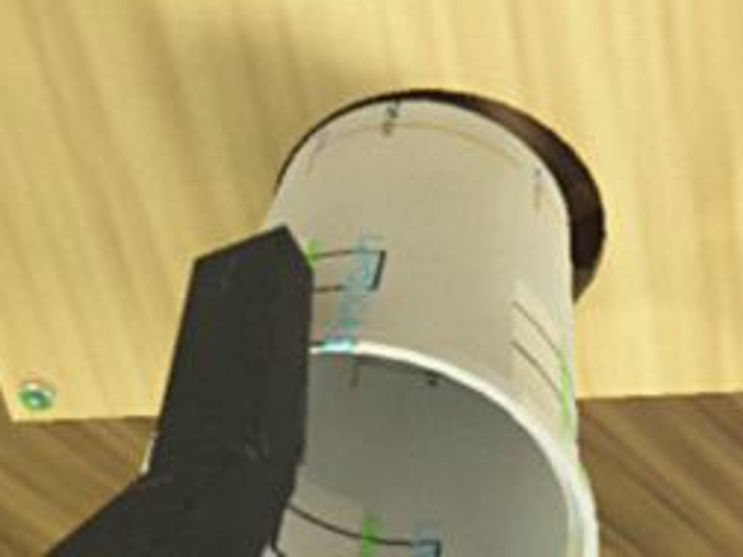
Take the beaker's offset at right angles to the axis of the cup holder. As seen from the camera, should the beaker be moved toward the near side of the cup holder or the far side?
far
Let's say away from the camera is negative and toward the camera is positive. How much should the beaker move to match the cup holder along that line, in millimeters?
-1 mm
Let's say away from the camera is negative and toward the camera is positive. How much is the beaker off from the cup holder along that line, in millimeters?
+1 mm
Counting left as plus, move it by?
-2 mm
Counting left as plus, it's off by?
2 mm
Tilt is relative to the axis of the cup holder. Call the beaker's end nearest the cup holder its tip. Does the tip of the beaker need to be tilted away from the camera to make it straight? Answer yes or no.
no
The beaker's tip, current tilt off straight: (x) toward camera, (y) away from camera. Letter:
y
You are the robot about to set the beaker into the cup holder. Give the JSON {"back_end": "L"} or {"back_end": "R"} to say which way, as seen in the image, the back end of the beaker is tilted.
{"back_end": "L"}
